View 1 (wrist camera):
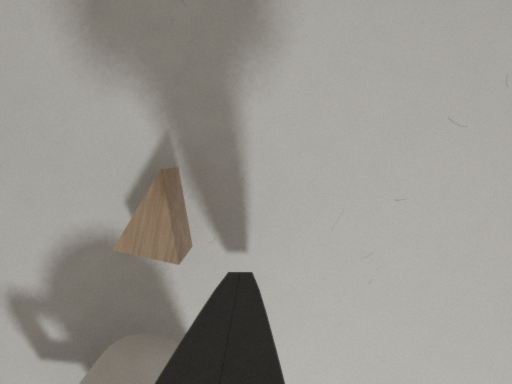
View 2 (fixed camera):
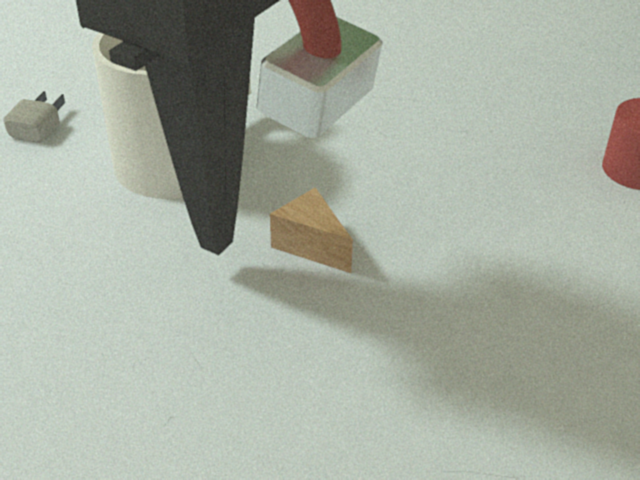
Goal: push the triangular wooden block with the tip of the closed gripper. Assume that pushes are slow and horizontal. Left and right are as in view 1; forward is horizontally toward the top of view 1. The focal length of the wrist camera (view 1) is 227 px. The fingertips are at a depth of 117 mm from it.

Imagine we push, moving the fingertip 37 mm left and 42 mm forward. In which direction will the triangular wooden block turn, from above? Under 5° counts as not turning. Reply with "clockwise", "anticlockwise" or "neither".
anticlockwise

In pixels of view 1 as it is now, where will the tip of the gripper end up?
[164, 200]

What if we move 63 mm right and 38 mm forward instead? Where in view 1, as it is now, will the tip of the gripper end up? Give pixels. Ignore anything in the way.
[368, 208]

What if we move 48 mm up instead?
[228, 362]

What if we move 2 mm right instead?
[244, 280]
